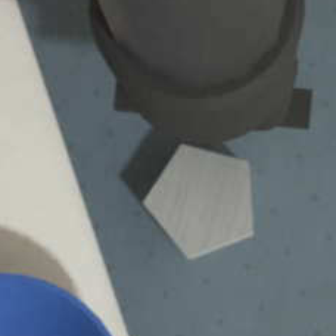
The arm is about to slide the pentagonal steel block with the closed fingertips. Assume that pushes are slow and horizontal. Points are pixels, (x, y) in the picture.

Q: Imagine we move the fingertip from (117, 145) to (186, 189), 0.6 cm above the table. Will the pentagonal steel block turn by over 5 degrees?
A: No.
